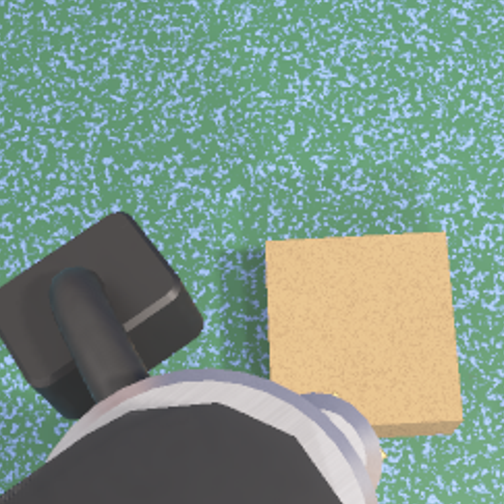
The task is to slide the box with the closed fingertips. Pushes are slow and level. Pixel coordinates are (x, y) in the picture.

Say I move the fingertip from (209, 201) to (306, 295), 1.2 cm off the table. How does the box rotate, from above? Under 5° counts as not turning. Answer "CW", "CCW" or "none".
none
